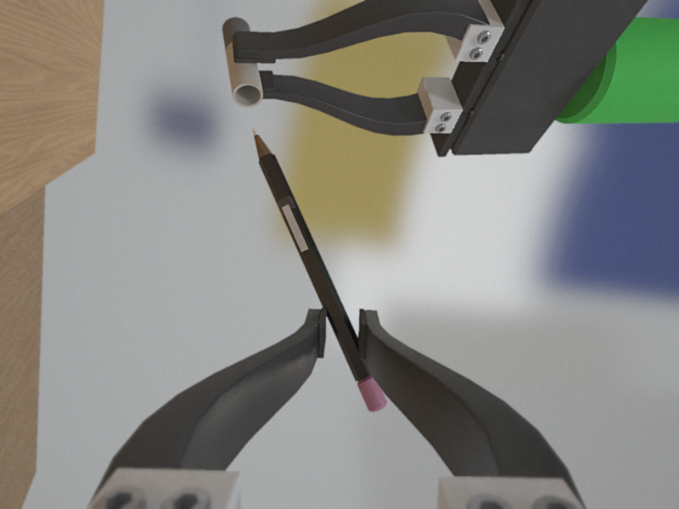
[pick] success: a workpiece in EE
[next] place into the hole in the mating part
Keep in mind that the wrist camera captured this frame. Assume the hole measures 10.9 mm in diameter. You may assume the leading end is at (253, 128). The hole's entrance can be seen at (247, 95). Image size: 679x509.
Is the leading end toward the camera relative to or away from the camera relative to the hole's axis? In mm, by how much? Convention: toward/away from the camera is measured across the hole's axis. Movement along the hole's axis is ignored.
Toward, 4.6 mm
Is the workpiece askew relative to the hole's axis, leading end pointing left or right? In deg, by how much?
Left, 12.8°
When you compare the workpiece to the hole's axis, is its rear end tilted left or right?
Right
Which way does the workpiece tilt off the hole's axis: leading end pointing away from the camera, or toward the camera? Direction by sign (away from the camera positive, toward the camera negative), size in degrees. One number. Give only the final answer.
-12.6
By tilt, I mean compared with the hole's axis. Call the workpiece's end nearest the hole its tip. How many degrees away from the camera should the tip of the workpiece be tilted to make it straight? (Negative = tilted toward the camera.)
12.6°
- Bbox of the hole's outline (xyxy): [235, 85, 260, 105]
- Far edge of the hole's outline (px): (249, 105)
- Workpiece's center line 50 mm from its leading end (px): (302, 237)
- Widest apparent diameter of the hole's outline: 25 px
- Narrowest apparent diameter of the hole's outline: 20 px
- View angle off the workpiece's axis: 59.5°
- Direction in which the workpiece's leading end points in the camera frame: [-0.41, -0.89, 0.18]
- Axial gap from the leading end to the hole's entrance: 23.8 mm
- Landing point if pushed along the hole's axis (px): (245, 87)
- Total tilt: 17.9°
